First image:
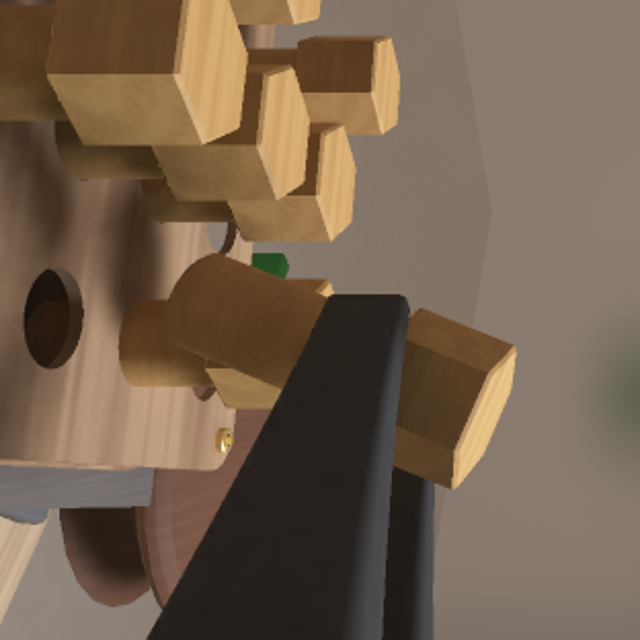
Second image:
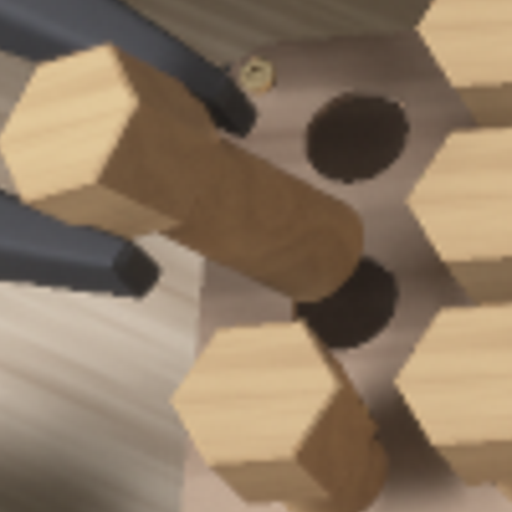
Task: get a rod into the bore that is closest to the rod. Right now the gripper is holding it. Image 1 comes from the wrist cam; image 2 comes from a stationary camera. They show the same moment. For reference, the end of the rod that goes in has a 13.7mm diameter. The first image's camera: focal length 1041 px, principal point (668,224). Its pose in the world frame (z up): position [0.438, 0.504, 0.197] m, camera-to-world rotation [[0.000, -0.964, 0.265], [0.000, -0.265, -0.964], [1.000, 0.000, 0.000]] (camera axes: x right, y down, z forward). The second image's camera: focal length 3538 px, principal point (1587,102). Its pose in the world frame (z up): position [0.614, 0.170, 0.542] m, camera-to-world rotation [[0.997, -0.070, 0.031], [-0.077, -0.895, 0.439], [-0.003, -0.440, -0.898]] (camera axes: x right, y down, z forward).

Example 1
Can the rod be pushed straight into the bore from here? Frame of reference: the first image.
Not yet. Tilt the rod's rear end 21 degrees toward the top of the picture and 4 degrees further from the camera, pivoting on its tip. Shift the rod 2.9 mm toward the bottom of the picture and 1.8 mm nearer to the camera. Then slide it straight in.
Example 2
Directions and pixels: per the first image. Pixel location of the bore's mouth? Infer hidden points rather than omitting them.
(55,317)
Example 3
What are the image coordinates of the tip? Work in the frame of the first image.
(192,296)
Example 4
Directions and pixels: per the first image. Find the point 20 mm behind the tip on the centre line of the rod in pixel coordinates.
(322,349)
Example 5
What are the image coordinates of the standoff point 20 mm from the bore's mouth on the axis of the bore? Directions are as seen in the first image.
(201,317)
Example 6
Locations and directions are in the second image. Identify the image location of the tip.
(324,253)
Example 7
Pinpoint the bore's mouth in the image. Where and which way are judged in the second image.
(344,301)
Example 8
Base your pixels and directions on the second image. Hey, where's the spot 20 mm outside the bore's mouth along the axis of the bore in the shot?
(294,239)
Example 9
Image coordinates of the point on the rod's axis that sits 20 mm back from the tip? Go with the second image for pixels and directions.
(213,197)
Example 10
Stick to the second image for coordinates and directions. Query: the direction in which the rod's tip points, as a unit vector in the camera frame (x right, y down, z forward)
[0.37, 0.38, 0.85]
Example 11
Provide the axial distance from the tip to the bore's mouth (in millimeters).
18.0
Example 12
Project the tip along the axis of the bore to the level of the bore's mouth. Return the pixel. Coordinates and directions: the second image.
(368,308)
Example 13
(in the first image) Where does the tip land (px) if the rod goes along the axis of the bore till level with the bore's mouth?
(63,296)
